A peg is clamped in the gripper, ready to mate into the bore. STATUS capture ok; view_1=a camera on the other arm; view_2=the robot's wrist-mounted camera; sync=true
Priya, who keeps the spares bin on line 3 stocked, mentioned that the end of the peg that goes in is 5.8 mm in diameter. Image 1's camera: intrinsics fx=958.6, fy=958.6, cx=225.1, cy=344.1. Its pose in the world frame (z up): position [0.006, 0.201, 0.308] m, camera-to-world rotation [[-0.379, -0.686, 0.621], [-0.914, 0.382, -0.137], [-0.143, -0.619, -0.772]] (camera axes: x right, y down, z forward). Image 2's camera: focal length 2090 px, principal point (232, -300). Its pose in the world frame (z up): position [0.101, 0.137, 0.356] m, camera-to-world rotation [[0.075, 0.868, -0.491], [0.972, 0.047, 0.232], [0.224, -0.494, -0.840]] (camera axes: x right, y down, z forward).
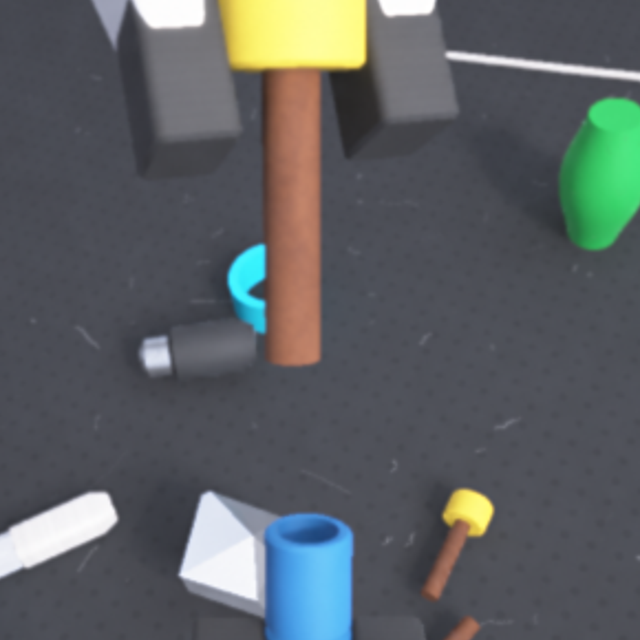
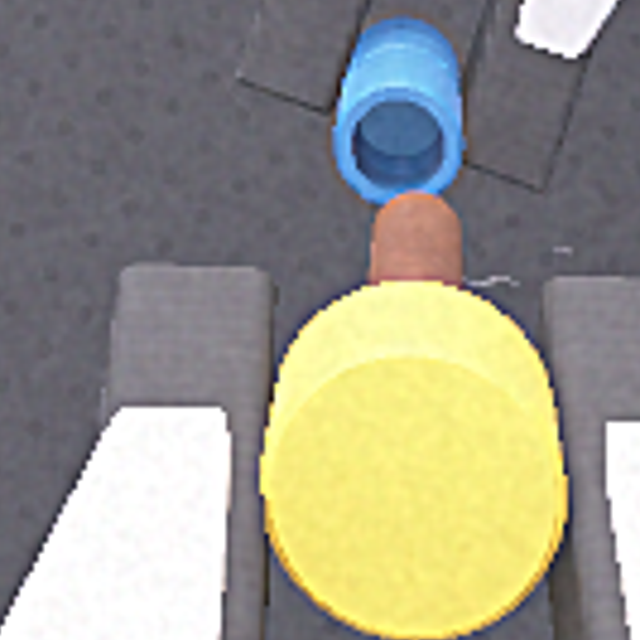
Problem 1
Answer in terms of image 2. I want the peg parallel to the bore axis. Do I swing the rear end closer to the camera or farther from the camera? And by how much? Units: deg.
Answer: 0°
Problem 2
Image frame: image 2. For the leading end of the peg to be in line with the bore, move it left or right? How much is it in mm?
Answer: left, 2 mm
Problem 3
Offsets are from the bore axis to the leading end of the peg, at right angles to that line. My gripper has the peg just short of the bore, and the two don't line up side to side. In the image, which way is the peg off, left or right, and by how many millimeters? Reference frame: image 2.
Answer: Right, 2 mm
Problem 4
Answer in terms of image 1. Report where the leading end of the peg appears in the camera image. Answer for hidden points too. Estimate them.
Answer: (292, 358)
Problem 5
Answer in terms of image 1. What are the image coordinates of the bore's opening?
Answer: (307, 530)
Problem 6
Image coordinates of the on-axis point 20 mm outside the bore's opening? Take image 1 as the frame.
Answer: (307, 353)
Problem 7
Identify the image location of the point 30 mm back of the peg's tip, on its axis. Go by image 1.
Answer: (290, 60)
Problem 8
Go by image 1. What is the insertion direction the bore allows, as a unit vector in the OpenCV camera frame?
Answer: [0.02, 0.97, 0.23]
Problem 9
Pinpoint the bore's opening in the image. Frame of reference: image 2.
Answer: (398, 146)
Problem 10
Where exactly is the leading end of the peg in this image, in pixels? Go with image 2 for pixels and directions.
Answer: (417, 235)
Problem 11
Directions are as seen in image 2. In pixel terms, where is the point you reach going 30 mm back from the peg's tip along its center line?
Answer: (413, 423)
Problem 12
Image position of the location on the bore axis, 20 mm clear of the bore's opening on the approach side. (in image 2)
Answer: (393, 230)
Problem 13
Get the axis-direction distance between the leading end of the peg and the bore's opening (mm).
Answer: 19 mm
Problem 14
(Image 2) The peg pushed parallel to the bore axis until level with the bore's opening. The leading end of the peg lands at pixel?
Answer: (418, 153)
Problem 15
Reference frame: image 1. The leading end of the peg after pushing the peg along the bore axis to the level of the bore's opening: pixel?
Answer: (293, 530)
